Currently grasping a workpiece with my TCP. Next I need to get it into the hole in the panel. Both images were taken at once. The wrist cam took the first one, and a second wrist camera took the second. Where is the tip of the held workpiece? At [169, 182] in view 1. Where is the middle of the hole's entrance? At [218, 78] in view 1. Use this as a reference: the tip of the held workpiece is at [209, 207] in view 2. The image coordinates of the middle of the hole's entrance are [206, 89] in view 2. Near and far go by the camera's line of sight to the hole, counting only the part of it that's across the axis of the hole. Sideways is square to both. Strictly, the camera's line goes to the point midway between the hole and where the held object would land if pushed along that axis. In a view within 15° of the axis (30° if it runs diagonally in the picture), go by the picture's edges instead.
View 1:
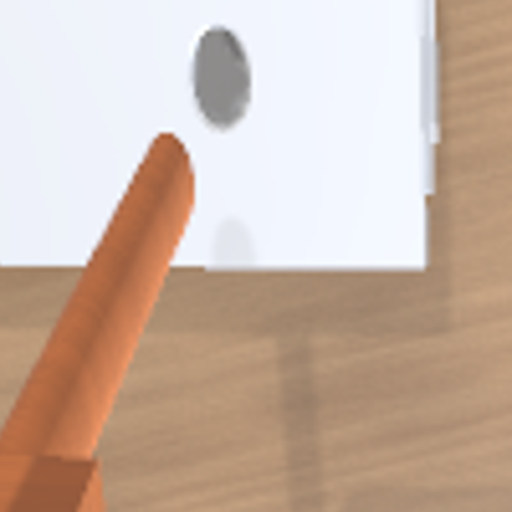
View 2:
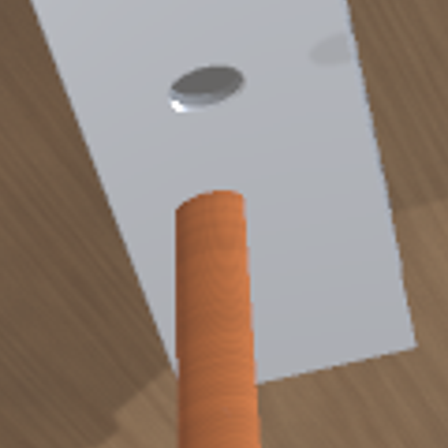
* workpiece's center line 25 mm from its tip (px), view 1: [116, 295]
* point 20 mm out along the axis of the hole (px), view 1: [189, 139]
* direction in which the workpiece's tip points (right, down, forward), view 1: [0.00, -0.33, 0.94]
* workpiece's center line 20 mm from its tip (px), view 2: [212, 293]
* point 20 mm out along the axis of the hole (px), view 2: [208, 159]
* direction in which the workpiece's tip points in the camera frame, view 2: [-0.01, -0.75, 0.66]
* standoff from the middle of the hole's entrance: 32 mm
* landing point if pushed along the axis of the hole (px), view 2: [204, 88]
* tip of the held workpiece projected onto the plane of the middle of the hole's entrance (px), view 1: [220, 77]
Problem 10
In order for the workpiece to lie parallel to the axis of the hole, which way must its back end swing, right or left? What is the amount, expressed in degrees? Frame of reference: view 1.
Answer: 0°
